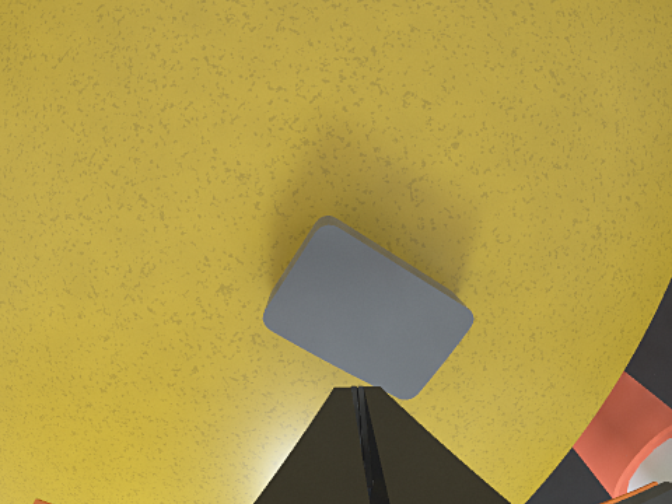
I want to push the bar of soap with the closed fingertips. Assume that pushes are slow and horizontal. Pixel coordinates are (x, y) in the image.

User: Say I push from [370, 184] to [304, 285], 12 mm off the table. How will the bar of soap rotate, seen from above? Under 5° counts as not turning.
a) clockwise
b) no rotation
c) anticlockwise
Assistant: c
